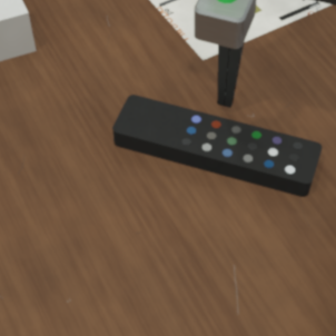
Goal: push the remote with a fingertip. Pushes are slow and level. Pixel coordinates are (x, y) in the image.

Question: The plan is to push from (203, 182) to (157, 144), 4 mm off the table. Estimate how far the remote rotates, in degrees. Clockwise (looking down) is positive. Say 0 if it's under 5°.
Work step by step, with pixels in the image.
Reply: In the image, it goes mostly left.
The center of mass is at (215, 144).
The push's line passes below the center of mass.
Pushing left, below the center of mass, turns it clockwise.
Answer: 7
